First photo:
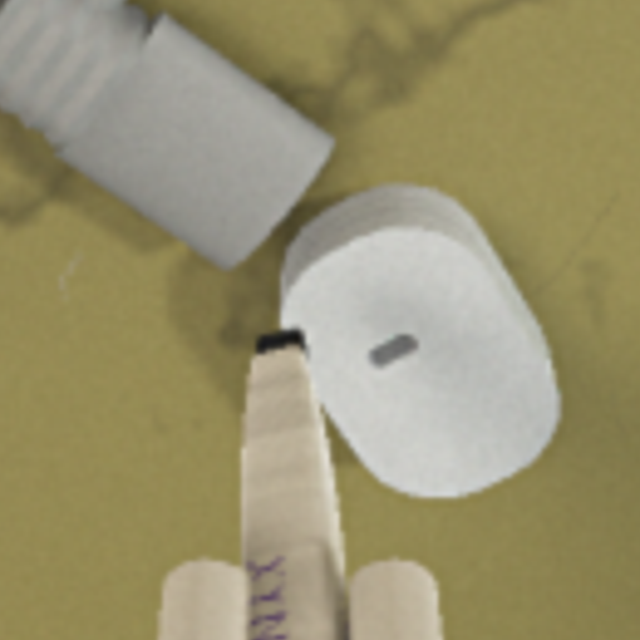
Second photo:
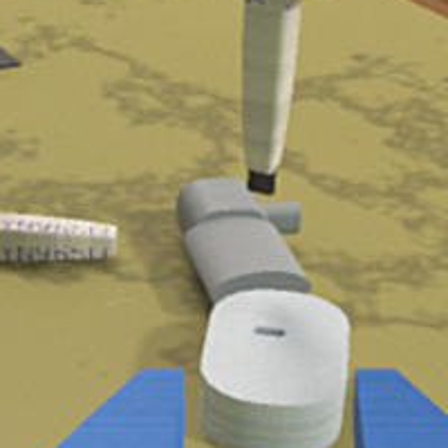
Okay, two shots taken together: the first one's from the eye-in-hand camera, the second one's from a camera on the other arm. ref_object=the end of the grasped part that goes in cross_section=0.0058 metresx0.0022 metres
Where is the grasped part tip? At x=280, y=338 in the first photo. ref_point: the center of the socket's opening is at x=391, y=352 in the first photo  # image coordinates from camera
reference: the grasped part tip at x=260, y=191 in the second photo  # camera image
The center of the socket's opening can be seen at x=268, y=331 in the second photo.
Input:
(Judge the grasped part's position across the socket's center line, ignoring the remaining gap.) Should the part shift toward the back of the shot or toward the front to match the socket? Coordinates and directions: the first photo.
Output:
Toward the back

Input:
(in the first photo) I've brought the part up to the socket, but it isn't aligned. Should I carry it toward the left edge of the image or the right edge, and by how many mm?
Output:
The right edge, 13 mm

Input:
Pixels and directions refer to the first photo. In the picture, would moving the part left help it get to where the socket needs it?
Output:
No

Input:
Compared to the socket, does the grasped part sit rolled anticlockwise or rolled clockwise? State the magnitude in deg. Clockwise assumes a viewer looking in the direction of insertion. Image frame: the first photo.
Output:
Clockwise, 16°

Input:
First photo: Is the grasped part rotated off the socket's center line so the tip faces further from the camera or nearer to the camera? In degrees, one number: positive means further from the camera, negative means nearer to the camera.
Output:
-5

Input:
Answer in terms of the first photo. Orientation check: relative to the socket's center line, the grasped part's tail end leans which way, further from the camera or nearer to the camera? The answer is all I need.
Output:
Further

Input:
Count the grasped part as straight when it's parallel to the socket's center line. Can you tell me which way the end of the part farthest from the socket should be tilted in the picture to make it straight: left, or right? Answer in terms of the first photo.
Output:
Left

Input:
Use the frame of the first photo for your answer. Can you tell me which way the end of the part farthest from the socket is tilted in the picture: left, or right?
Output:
Right
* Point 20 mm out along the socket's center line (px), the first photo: x=399, y=442
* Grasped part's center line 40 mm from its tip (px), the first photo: x=295, y=587
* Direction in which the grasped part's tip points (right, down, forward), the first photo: [-0.04, -0.66, 0.75]
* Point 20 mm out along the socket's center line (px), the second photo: x=276, y=239
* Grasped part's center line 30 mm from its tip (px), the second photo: x=269, y=49
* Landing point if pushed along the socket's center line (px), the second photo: x=253, y=280
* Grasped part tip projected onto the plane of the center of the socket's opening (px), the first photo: x=281, y=251
